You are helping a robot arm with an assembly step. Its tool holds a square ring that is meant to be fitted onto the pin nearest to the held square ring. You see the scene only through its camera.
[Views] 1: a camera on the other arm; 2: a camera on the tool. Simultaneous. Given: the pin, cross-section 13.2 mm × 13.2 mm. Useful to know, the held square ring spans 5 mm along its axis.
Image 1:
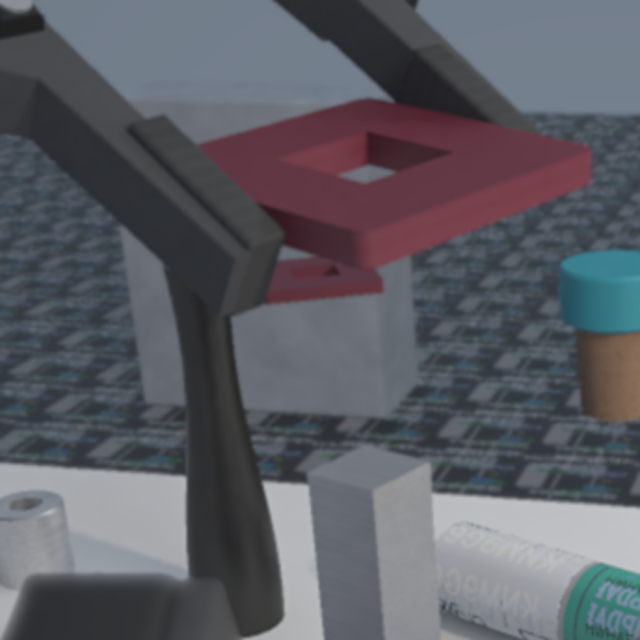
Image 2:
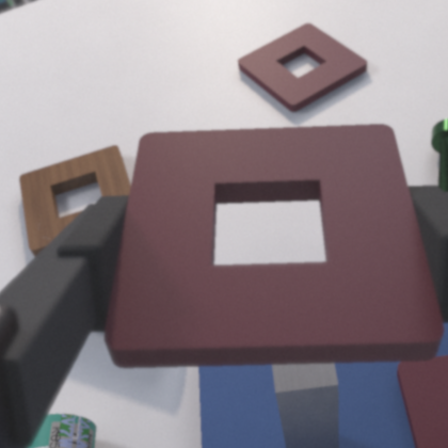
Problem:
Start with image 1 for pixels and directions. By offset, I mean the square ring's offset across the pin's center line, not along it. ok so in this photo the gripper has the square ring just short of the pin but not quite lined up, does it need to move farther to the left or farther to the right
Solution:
farther to the left
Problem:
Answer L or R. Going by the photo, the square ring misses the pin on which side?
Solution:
R
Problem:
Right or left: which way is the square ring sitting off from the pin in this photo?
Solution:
right
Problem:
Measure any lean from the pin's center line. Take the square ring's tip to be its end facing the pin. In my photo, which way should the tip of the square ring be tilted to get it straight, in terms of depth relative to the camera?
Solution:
Toward the camera
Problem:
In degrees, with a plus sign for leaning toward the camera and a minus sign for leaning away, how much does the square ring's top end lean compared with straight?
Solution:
+6°
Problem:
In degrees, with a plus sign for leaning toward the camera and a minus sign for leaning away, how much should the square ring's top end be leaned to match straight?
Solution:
-6°
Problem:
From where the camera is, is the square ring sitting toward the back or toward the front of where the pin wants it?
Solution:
back
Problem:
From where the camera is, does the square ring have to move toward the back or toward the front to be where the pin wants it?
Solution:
front
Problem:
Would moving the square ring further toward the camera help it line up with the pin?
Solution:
Yes
